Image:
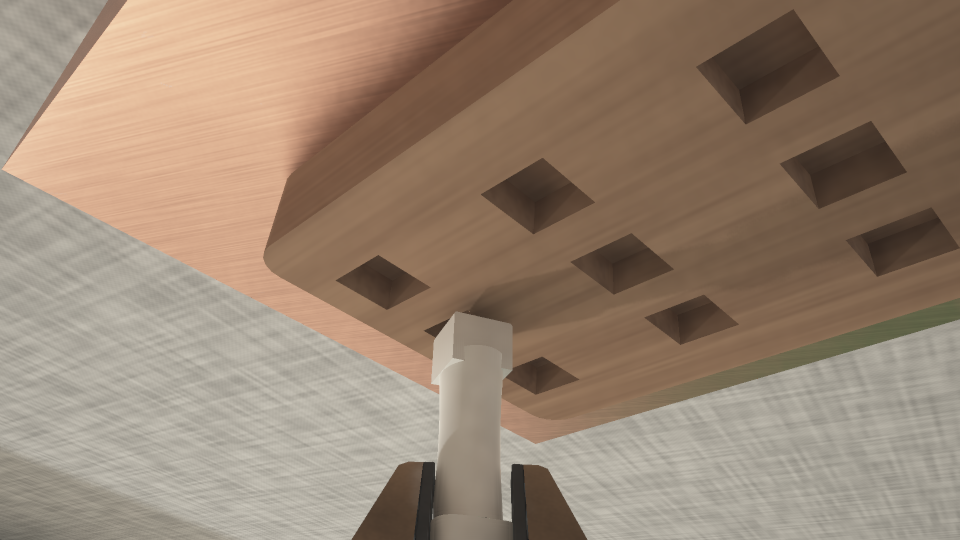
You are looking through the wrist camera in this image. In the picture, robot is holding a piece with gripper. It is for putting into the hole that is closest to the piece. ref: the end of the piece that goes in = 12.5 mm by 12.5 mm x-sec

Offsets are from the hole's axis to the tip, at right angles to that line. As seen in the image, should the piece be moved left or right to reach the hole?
Left
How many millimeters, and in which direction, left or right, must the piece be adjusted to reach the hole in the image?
1.0 mm, left
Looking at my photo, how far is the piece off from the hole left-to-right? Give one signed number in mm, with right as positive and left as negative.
+1.0 mm
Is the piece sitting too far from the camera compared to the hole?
No
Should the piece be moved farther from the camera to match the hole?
Yes
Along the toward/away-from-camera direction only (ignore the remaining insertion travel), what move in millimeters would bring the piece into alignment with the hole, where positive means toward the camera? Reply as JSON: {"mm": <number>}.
{"mm": -6.7}
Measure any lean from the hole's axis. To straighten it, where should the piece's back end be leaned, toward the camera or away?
It should be leaned toward the camera.
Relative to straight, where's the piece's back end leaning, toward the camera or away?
It's leaning away from the camera.
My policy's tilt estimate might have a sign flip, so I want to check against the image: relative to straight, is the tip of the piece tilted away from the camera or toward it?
The tip is tilted toward the camera.
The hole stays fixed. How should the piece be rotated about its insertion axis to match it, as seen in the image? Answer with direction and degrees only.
clockwise 24 degrees
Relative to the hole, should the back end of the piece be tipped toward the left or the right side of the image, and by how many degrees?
Toward the left side, 3 degrees
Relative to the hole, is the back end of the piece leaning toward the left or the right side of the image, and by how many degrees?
Toward the right side, 3 degrees
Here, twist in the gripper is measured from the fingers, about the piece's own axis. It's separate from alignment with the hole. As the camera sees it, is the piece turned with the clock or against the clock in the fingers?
with
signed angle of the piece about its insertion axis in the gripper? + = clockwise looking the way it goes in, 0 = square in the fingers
+21°
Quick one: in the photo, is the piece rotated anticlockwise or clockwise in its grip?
It's rotated clockwise in its grip.
